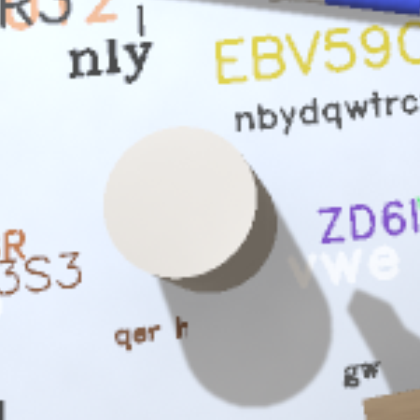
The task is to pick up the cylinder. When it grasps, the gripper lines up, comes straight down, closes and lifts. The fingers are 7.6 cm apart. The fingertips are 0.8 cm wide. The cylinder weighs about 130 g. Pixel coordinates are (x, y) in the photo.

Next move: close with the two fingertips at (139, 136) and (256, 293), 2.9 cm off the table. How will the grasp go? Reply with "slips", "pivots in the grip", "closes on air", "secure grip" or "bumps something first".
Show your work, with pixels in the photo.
Way in: clear.
The fingers overlap it by 3.7 cm from their tips.
Width at the pads: 5.2 cm
Once gripped, the pads press on it head-on.
Weight: about 130 g
Center of mass: (196, 214), 0.0 cm horizontally from the middle of where it's gripped
The pads can hold that.
Answer: secure grip
